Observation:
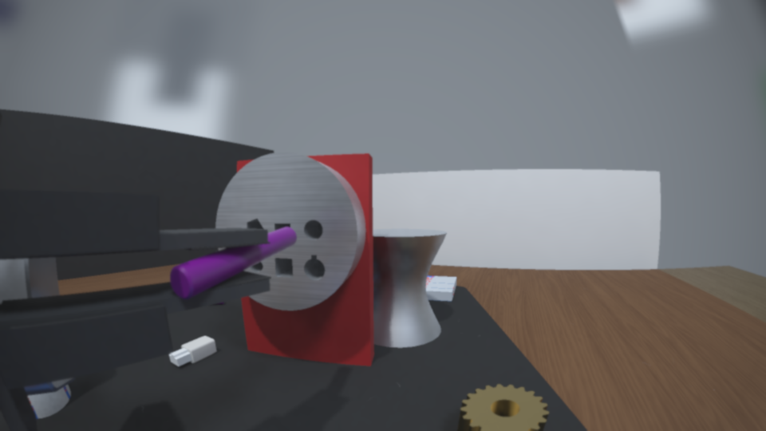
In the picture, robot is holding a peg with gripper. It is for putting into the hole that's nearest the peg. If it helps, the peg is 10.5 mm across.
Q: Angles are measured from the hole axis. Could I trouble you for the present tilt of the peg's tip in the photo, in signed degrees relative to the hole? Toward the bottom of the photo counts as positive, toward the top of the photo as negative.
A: -5°
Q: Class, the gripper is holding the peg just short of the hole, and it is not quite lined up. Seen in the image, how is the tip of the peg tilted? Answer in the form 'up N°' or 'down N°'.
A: up 5°
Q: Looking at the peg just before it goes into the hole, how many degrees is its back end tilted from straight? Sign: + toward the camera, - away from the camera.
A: -3°
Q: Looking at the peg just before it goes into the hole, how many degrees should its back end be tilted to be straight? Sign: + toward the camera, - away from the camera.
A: +3°
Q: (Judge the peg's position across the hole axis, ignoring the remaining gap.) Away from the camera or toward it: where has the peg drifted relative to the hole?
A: Away from it
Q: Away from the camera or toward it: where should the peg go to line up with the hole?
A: Toward it
